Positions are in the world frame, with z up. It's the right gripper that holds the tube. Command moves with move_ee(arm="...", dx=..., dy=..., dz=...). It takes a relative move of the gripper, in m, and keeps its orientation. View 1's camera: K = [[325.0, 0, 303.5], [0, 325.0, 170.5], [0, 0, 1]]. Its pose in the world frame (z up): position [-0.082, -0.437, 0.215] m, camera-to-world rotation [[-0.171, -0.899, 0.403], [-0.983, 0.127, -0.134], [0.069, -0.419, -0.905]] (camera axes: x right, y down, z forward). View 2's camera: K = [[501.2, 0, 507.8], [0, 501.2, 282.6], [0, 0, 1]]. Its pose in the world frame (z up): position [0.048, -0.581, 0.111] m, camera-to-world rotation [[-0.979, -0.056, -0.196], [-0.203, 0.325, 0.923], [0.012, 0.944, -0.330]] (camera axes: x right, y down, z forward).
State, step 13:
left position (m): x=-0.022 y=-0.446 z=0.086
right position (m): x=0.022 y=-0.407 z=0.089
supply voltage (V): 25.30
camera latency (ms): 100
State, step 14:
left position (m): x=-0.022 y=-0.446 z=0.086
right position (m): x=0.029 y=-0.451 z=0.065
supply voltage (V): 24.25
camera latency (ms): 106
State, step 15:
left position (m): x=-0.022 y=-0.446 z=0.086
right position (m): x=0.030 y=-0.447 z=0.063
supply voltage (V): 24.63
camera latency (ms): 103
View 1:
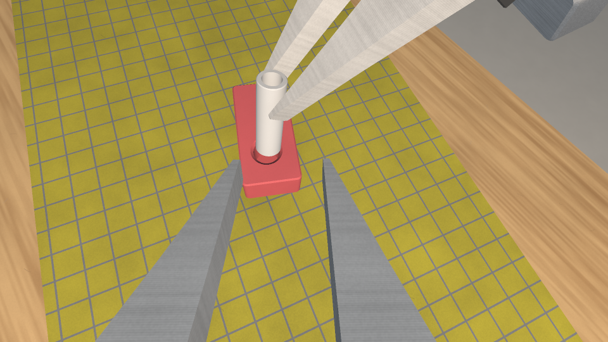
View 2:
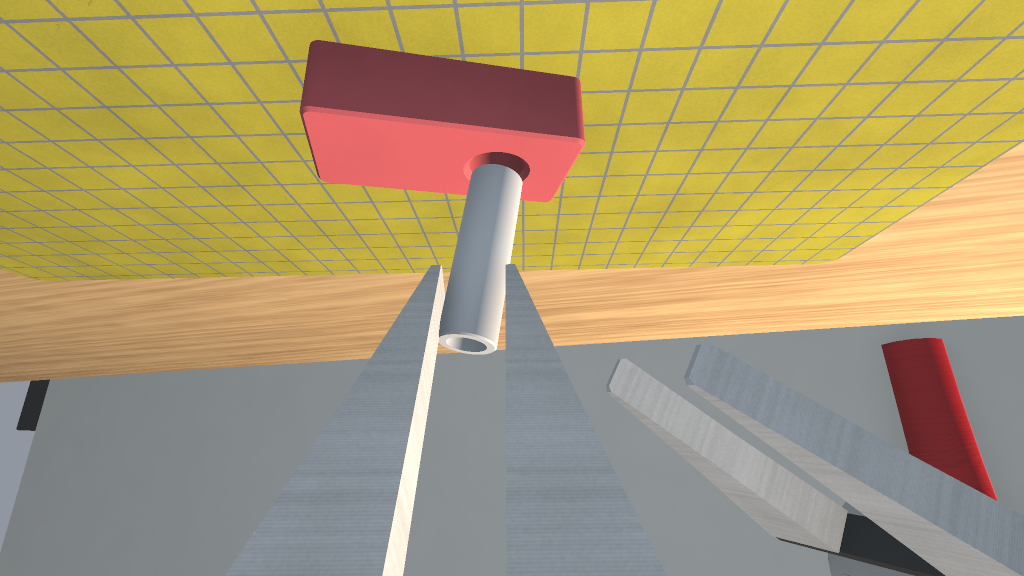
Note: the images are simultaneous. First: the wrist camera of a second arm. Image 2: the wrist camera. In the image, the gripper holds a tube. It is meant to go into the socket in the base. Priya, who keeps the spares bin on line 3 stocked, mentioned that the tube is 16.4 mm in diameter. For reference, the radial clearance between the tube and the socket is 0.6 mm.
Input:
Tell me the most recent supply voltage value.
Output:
24.63 V

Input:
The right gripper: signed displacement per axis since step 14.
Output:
x=0.001 y=0.004 z=-0.002

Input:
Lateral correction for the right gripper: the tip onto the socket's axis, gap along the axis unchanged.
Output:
move_ee(arm="right", dx=0.000, dy=0.001, dz=0.000)

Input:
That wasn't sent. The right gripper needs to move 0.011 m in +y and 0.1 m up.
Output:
move_ee(arm="right", dx=0.000, dy=0.011, dz=0.100)
